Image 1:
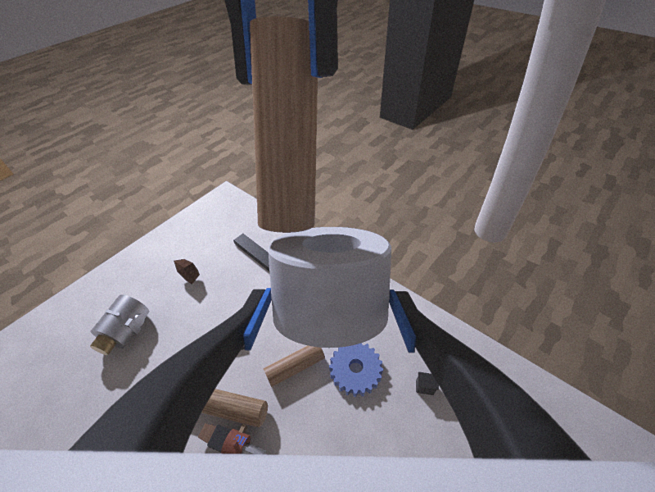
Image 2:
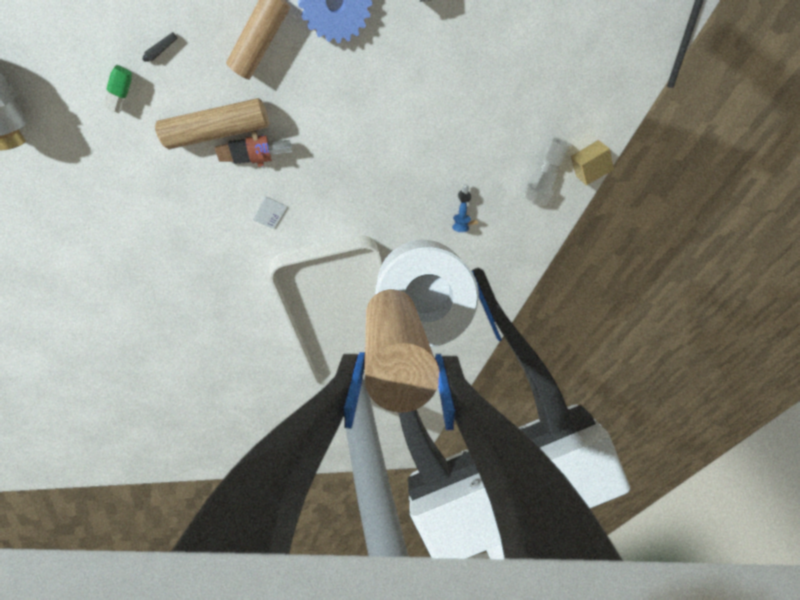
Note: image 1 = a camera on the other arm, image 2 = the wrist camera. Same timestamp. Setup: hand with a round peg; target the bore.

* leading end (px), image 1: (286, 223)
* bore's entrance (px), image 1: (331, 242)
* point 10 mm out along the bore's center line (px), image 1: (331, 216)
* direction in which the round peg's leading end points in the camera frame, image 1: [-0.03, 0.94, 0.35]
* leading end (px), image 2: (391, 313)
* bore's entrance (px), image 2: (428, 298)
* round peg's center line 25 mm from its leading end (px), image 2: (394, 332)
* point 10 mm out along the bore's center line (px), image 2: (430, 304)
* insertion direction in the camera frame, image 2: [-0.02, -0.25, 0.97]
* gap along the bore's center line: 6.8 mm
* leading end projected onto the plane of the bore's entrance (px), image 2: (391, 309)
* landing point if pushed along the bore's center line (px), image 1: (287, 240)

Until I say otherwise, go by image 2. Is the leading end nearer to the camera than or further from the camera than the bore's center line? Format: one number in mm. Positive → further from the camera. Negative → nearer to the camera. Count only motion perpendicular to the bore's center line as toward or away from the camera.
2.3

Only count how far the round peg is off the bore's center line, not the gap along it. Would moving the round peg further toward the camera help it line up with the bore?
Yes

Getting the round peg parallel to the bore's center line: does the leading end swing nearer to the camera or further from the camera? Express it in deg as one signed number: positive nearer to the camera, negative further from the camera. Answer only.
-1

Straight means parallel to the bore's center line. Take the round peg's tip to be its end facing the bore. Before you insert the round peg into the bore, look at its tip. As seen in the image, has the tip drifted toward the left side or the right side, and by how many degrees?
The left side, 3 degrees
